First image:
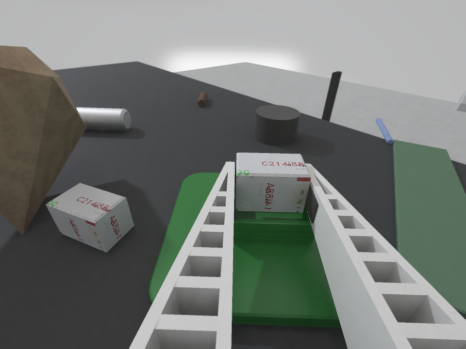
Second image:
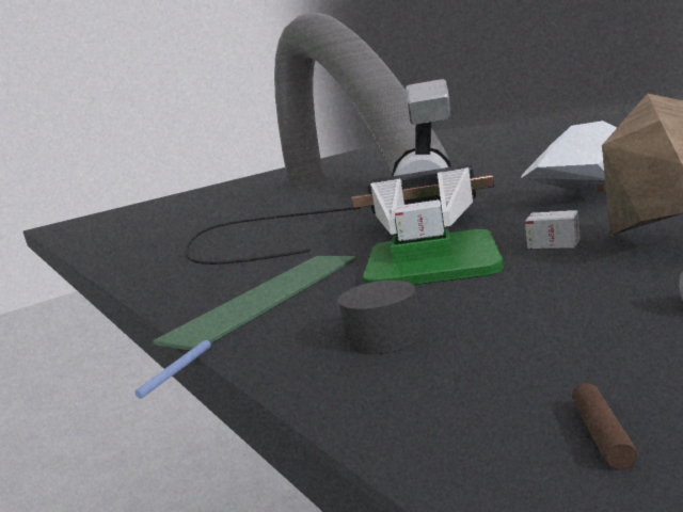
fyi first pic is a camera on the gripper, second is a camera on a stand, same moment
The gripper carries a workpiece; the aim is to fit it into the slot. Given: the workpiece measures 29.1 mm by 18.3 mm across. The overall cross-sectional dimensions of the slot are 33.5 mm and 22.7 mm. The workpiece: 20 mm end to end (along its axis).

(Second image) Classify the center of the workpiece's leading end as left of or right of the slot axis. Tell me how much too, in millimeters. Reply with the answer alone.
right, 1 mm
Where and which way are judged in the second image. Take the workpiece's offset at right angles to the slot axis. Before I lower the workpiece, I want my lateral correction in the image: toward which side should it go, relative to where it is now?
The left.
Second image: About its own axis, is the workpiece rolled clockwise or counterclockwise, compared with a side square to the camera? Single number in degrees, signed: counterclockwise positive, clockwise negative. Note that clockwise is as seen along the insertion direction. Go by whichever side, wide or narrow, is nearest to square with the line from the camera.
-3
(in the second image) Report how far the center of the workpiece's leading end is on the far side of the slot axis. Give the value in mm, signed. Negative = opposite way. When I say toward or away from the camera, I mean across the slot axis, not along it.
-1
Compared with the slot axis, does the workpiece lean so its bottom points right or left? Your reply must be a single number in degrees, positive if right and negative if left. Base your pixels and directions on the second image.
0
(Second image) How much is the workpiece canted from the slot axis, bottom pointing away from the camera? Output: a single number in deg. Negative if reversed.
0
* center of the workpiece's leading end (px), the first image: (266, 199)
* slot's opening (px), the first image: (269, 202)
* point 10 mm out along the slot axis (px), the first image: (271, 185)
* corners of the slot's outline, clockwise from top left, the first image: (234, 187), (300, 188), (311, 220), (233, 218)
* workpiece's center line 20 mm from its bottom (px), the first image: (271, 162)
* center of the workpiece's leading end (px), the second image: (421, 235)
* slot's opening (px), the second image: (419, 237)
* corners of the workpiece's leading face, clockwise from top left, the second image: (401, 235), (442, 229), (443, 235), (400, 241)
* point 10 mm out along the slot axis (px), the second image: (417, 222)
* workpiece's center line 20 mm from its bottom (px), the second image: (417, 205)
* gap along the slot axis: 1 mm
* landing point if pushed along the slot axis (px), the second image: (422, 237)
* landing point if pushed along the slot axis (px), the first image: (266, 201)
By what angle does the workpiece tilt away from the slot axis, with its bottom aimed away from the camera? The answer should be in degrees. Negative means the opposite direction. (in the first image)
0
